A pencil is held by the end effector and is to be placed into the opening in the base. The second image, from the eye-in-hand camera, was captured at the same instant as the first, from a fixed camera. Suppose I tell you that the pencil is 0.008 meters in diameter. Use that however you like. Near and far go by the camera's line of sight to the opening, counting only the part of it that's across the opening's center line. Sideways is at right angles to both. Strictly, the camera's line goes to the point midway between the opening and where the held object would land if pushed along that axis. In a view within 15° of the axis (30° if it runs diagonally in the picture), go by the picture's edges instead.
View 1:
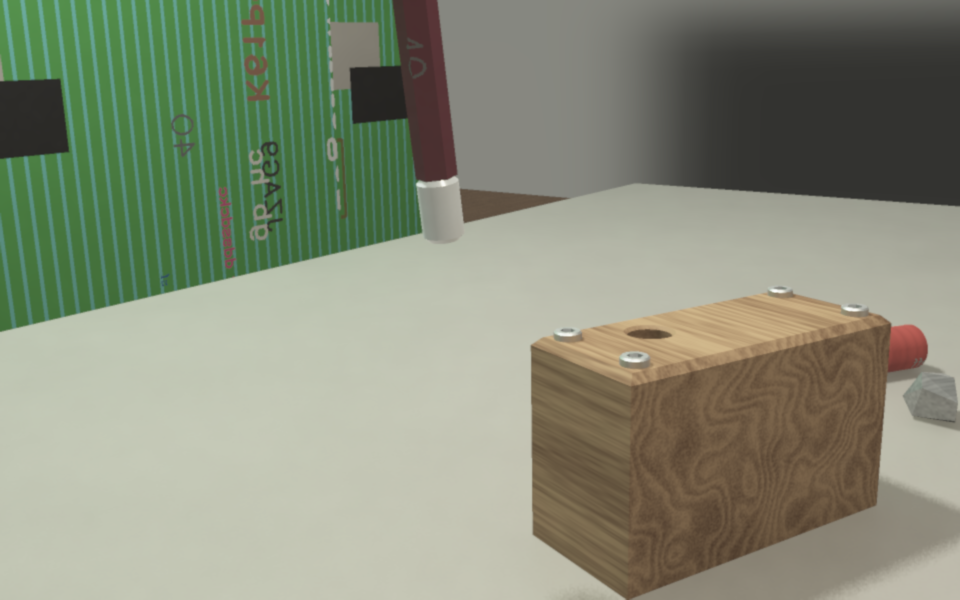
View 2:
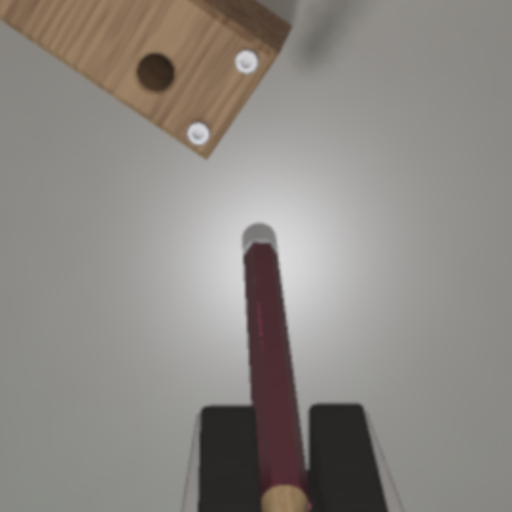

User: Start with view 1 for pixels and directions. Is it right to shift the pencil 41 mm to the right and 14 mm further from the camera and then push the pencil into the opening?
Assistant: Not yet. Tilt the pencil's rear end 4° to the right and 6° further from the camera, pivoting on its leading end. Then make that move, and slide it straight in.
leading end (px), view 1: (444, 239)
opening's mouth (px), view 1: (649, 331)
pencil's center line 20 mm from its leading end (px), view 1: (431, 137)
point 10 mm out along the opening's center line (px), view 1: (650, 285)
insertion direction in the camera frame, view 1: [0.02, 0.97, 0.24]
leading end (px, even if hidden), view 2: (258, 237)
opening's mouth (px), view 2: (155, 72)
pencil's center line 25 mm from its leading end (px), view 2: (262, 278)
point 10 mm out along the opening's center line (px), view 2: (147, 80)
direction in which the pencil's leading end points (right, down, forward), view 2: [0.01, -0.40, 0.92]
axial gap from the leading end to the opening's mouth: 23 mm
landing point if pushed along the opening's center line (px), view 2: (267, 208)
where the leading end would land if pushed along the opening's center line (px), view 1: (447, 351)
